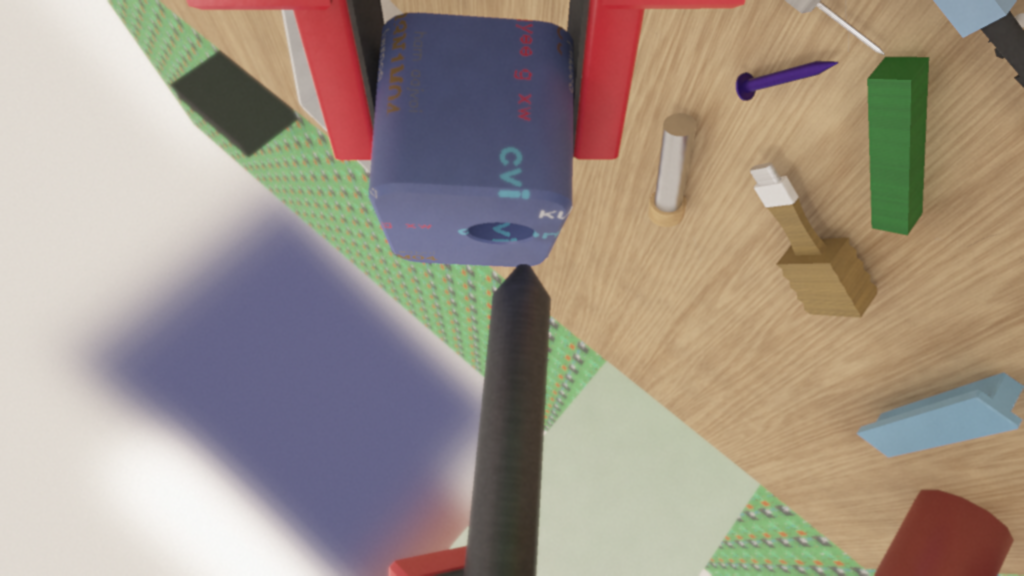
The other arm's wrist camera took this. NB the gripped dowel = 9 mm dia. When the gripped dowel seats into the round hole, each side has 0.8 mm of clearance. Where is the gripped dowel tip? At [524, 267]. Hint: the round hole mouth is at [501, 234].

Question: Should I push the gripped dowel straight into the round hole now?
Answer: Not yet. Swing the gripped dowel's back end 3° right and 14° to the far side, pivoting on its tip. Move the gripped dowel 4 mm left. Then push it straight in.
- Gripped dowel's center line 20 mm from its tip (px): [514, 391]
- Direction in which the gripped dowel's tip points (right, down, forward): [0.08, -0.89, 0.45]
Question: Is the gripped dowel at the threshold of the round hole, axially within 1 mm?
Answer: No
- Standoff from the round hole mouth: 6 mm
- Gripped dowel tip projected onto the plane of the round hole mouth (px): [524, 233]
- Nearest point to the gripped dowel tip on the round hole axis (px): [500, 267]
